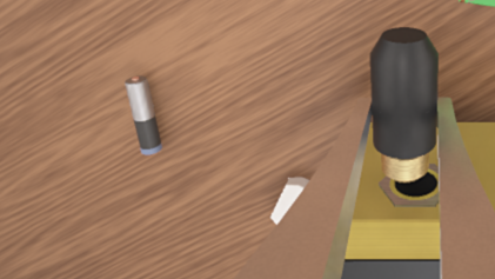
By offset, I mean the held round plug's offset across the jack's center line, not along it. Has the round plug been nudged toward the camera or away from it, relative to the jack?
Toward it
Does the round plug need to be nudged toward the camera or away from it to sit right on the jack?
Away from it
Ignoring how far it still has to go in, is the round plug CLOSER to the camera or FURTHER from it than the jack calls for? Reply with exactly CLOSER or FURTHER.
CLOSER
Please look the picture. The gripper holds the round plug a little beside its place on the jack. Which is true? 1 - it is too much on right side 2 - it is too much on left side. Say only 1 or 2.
2
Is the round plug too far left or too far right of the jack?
left
